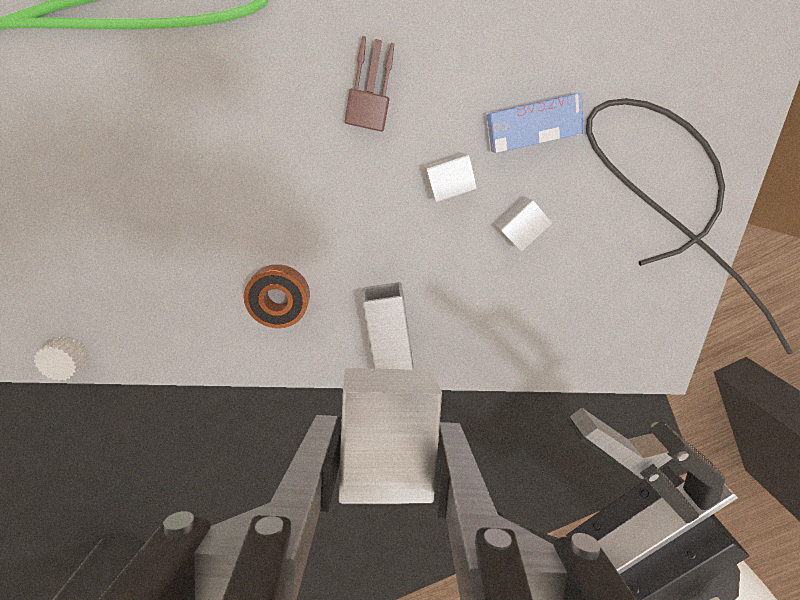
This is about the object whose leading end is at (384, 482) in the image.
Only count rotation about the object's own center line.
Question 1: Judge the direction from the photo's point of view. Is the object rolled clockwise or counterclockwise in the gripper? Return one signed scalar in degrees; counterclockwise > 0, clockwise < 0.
5

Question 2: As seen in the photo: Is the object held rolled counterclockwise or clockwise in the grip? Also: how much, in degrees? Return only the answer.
Counterclockwise, 5°
